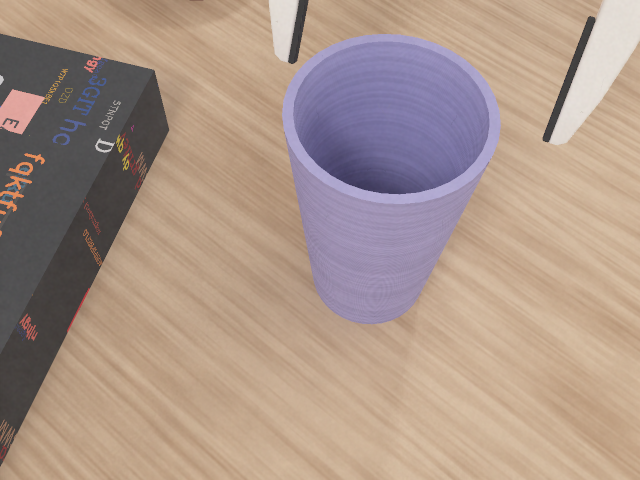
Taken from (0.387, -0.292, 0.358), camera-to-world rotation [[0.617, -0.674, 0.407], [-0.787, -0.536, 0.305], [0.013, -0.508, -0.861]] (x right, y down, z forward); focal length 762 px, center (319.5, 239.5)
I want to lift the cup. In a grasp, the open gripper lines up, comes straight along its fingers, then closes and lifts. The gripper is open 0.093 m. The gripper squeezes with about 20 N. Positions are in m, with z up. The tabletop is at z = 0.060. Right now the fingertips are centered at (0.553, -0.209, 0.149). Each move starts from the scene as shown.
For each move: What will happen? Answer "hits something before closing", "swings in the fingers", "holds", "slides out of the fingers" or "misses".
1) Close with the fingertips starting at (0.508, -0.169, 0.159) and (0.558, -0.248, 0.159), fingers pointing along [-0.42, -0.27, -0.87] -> holds
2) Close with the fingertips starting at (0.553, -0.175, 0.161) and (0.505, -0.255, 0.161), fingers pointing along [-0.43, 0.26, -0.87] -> holds
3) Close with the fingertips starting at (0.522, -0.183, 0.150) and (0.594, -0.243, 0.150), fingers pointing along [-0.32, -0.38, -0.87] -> hits something before closing
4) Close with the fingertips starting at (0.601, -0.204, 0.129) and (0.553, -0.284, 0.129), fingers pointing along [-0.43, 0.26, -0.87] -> misses
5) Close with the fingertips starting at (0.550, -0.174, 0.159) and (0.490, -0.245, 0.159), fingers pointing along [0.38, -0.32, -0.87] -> holds
